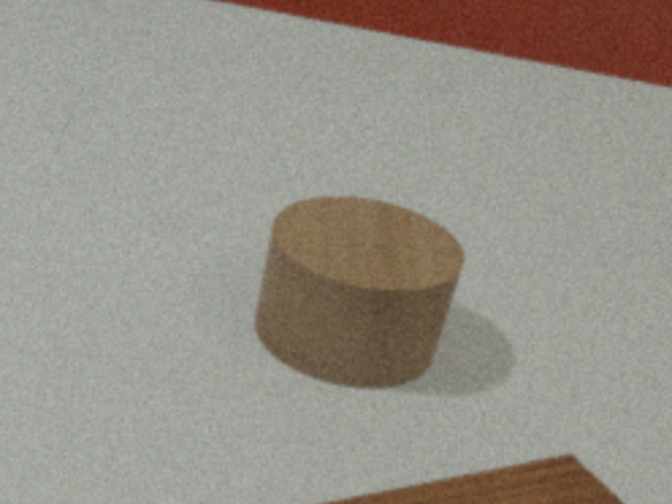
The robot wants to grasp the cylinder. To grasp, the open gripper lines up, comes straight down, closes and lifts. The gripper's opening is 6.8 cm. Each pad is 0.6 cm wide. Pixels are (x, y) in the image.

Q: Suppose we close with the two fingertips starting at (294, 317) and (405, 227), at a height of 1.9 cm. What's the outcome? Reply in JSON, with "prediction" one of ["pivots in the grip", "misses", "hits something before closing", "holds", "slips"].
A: {"prediction": "holds"}
